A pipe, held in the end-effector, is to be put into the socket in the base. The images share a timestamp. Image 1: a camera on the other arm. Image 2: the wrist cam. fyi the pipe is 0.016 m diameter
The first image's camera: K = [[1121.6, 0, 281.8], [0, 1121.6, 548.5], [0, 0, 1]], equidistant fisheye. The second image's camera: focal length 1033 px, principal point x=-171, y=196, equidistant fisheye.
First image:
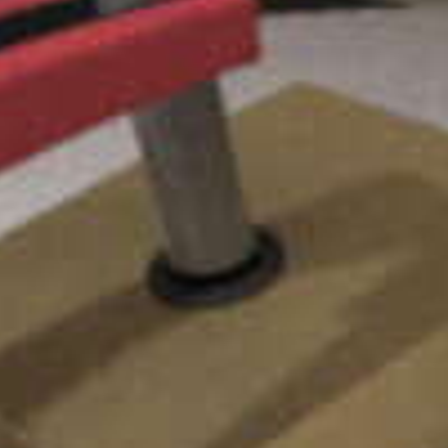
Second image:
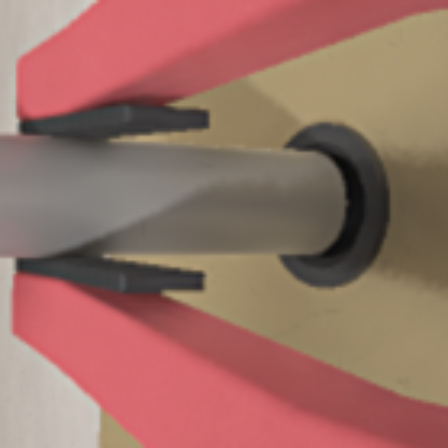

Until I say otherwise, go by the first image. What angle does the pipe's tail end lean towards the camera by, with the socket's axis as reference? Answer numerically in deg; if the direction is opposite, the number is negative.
0
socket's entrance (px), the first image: x=214, y=259
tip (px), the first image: x=212, y=248
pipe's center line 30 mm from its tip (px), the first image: x=175, y=101
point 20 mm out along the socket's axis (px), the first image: x=190, y=164
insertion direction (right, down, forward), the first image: [0.17, 0.67, 0.72]
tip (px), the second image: x=309, y=203
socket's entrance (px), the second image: x=320, y=205
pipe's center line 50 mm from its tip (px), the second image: x=38, y=196
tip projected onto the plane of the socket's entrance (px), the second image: x=320, y=203
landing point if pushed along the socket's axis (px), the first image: x=215, y=259
